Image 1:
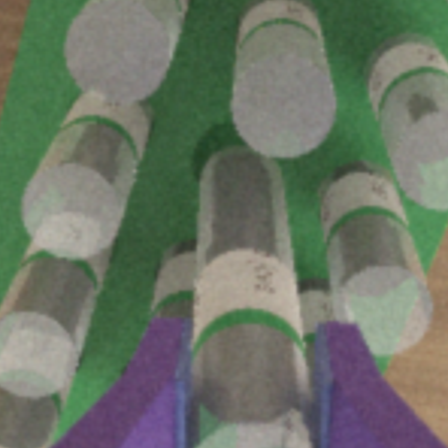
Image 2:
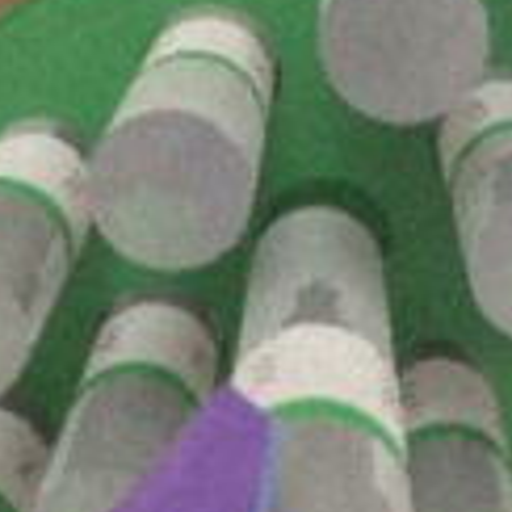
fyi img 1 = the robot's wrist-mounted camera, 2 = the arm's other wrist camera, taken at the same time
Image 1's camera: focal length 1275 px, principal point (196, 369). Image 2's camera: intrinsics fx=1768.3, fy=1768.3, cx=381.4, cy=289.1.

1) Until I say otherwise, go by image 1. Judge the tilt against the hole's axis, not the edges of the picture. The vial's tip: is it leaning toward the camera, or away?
toward
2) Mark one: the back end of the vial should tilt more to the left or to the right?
left
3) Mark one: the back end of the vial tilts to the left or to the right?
right
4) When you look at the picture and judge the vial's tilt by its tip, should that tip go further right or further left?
The tip should go further right.
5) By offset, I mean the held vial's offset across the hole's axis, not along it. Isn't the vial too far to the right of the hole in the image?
Yes
